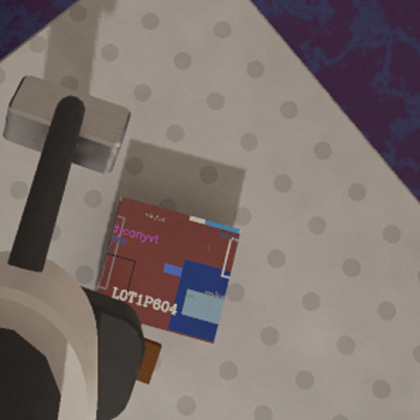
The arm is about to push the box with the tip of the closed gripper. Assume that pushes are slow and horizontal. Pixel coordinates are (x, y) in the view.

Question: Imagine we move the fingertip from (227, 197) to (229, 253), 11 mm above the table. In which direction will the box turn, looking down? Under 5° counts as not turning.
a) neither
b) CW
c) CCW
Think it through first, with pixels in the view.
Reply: In the view, it goes mostly down.
The center of mass is at (165, 267).
The push's line passes right of the center of mass.
Pushing down, right of the center of mass, turns it clockwise.
Answer: b
